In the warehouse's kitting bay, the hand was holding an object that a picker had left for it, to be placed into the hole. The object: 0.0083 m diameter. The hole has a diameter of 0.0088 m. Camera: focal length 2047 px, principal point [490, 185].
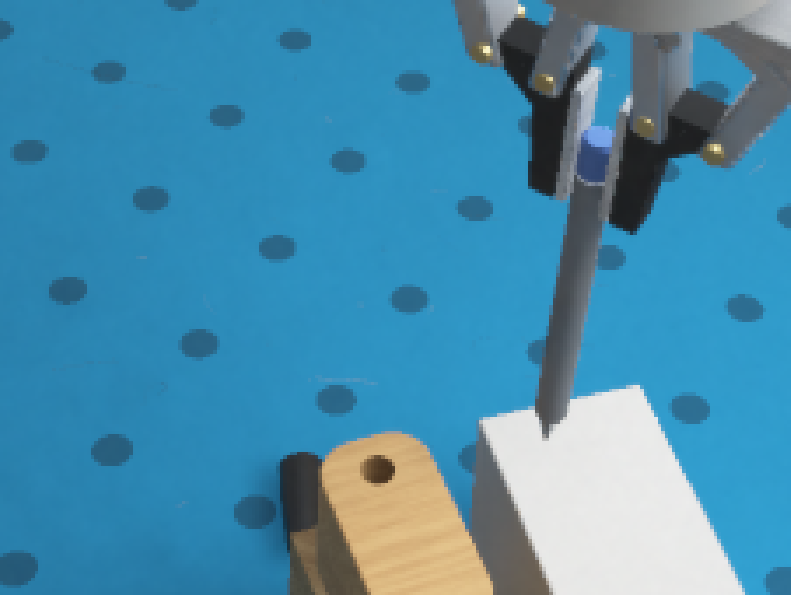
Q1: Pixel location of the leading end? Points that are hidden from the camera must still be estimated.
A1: [546, 439]
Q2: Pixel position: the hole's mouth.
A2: [377, 469]
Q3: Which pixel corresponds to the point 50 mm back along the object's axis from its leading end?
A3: [569, 311]
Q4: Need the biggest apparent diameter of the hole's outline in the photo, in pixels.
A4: 35 px
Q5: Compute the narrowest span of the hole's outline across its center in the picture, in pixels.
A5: 29 px
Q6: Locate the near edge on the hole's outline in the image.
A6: [375, 484]
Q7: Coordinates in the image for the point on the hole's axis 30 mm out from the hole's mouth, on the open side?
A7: [383, 397]
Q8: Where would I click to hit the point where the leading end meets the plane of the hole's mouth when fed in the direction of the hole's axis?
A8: [541, 461]
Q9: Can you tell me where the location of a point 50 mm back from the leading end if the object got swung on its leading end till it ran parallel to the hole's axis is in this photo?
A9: [569, 311]
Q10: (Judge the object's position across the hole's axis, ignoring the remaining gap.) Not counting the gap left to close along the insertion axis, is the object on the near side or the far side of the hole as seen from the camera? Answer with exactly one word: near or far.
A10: far
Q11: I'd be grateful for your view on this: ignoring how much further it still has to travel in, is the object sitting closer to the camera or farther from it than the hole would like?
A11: farther
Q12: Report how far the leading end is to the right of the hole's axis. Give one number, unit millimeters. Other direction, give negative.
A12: 40.6
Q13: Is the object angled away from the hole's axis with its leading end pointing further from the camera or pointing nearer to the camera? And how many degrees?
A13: 0°
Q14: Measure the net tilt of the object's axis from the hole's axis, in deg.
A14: 0°
